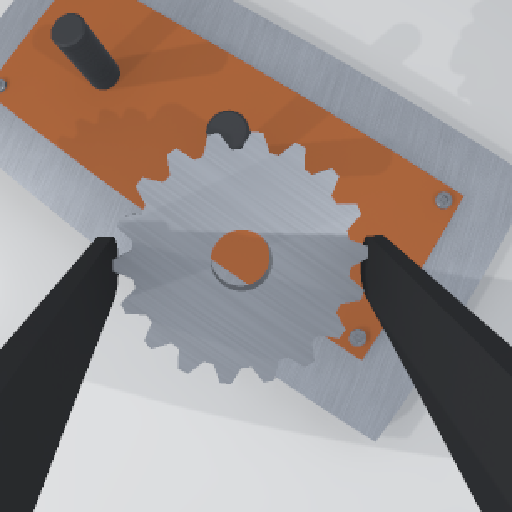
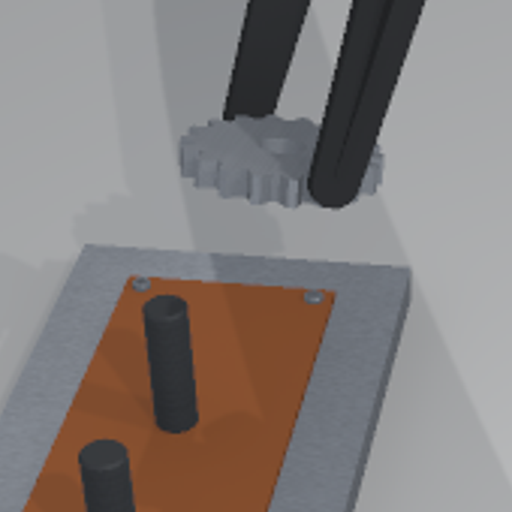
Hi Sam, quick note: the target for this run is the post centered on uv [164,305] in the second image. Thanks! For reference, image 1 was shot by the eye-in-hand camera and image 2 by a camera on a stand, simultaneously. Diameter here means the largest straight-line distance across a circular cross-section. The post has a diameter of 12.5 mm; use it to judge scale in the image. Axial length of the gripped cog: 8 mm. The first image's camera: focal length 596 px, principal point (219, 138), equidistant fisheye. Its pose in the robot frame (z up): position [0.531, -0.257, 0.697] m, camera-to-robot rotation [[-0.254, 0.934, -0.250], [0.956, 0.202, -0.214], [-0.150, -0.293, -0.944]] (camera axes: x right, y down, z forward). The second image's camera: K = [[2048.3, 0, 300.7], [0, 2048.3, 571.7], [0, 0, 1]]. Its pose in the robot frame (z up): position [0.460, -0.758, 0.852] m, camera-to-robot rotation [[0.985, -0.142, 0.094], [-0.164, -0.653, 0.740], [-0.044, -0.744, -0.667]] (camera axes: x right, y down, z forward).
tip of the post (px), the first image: (227, 130)
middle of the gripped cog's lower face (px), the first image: (240, 257)
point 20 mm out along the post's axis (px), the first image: (216, 105)
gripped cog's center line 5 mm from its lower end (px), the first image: (241, 259)
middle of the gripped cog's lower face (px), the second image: (280, 173)
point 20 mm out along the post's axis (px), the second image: (158, 243)
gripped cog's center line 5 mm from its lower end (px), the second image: (281, 155)
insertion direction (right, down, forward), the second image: [0.04, 0.74, 0.67]
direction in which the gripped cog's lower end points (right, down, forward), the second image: [-0.08, 0.87, 0.49]
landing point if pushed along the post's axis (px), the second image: (285, 256)
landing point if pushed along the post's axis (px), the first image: (251, 266)
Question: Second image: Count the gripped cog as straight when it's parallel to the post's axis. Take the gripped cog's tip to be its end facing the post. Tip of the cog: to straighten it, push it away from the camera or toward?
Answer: Away
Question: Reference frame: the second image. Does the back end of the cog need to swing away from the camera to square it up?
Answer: No
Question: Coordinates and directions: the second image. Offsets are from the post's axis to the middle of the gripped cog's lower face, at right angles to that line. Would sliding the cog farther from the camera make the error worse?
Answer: Yes
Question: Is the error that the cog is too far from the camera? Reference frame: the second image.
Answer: Yes
